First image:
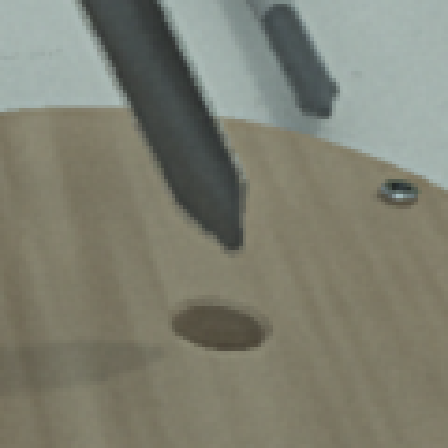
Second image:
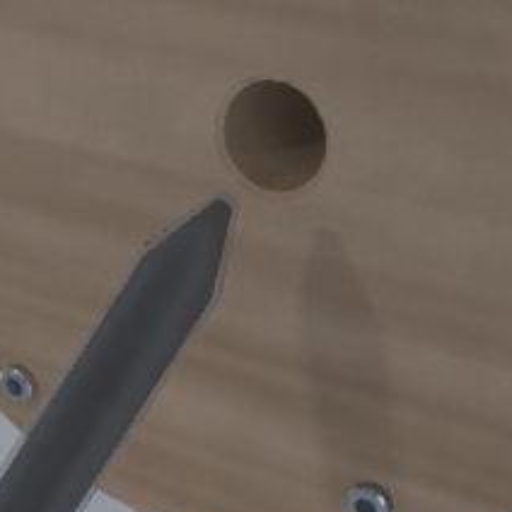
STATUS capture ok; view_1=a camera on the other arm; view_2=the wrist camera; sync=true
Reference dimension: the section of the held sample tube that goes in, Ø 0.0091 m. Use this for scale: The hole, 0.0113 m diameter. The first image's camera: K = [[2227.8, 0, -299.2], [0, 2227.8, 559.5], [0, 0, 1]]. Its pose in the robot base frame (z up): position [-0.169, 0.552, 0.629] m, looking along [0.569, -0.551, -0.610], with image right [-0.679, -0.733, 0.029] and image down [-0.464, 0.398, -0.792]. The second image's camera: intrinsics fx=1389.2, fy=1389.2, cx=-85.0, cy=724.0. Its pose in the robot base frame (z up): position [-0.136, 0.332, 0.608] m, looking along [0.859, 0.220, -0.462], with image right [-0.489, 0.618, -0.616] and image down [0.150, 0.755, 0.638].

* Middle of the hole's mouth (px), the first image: [219, 323]
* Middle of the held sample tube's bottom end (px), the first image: [237, 251]
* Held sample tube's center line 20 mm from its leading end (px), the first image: [171, 111]
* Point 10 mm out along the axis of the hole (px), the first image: [233, 253]
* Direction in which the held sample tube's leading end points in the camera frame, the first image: [0.49, 0.75, 0.45]
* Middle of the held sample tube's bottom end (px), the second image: [228, 198]
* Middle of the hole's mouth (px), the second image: [270, 140]
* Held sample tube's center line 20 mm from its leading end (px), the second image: [114, 376]
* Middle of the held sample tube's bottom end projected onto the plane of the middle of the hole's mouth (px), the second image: [286, 145]
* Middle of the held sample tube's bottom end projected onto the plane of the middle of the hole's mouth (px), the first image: [221, 331]
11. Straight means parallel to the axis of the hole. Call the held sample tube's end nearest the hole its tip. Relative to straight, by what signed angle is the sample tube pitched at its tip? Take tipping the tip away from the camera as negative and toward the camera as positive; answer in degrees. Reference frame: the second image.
+28°
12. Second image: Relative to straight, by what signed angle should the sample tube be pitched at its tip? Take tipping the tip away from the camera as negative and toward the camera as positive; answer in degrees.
-28°
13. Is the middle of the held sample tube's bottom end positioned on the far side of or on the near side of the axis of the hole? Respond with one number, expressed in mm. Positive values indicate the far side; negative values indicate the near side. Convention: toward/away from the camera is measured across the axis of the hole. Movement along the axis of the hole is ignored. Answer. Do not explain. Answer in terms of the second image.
-1.1
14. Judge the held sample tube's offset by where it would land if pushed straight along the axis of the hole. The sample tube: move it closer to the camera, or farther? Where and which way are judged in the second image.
Farther
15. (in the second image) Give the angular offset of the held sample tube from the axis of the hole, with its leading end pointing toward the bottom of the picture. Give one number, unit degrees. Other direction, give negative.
-16
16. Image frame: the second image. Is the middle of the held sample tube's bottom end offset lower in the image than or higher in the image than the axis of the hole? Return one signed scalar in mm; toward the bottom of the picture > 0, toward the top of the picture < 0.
1.4
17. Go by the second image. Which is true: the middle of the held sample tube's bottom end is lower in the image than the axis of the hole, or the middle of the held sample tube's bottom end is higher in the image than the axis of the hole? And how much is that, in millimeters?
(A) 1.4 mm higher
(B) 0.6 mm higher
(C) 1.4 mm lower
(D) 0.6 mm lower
C
